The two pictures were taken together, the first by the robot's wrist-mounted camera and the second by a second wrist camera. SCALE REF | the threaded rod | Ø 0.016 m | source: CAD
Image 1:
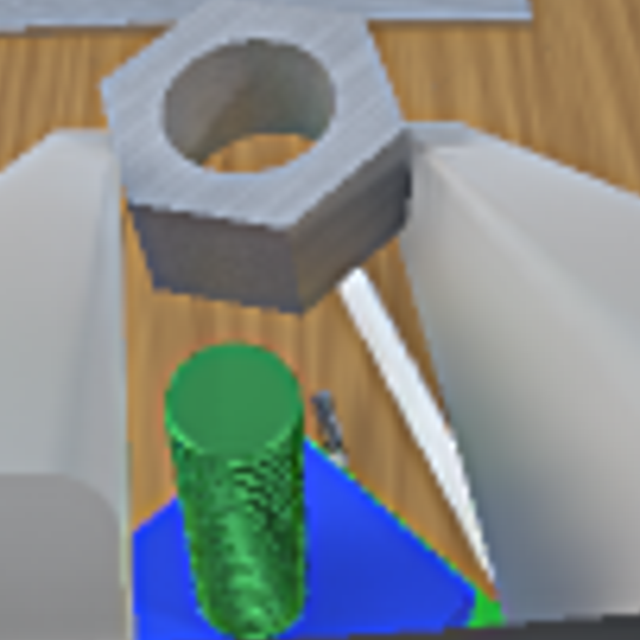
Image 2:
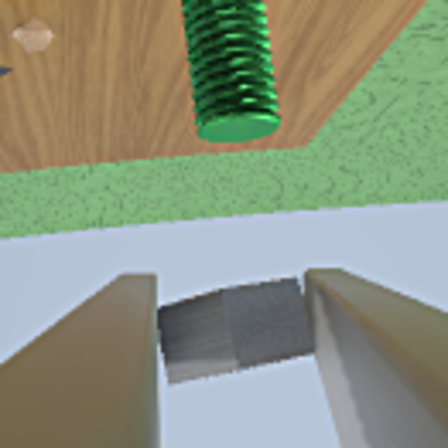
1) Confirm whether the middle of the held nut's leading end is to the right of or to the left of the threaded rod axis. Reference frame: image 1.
right
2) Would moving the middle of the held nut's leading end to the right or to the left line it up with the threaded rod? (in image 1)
left
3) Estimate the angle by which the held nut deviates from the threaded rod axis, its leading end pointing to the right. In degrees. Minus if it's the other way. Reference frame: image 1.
5
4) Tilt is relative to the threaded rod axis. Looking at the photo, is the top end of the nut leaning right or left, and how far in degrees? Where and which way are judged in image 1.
Left, 5°
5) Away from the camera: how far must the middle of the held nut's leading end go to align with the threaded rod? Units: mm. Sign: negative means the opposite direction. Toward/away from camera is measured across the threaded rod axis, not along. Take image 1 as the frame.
-4.0
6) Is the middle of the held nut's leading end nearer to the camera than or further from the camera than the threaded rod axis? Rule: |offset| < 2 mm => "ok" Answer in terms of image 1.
further
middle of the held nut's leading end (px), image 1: (267, 197)
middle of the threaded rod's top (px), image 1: (232, 397)
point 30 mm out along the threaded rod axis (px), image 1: (216, 230)
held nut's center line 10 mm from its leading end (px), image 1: (253, 130)
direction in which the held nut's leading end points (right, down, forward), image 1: [0.11, 0.58, 0.81]
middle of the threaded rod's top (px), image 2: (239, 131)
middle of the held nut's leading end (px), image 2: (228, 296)
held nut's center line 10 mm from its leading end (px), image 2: (239, 350)
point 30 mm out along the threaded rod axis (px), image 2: (259, 292)
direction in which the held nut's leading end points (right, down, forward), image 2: [-0.21, -0.98, 0.03]
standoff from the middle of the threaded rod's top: 29.5 mm
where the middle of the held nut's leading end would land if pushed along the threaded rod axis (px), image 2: (209, 140)
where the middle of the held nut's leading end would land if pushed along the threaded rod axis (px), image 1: (276, 363)
